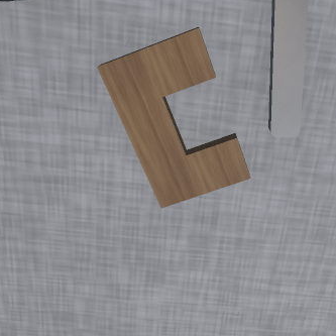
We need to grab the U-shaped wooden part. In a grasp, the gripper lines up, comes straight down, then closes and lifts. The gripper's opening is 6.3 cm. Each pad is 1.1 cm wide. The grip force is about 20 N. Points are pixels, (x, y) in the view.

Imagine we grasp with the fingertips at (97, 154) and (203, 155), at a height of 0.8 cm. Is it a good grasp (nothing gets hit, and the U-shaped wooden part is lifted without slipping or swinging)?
No.
